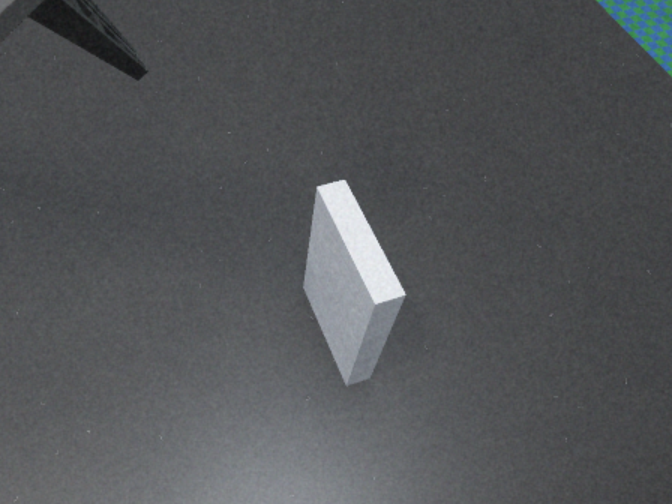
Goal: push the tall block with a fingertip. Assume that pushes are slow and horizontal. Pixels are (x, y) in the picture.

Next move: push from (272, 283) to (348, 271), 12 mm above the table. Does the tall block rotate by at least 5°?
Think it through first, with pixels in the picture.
In the picture, it goes mostly right.
The center of mass is at (345, 290). Projected to the push's height, it's at (337, 321).
The push's line passes above the center of mass.
Pushing right, above the center of mass, turns it clockwise.
Answer: Yes
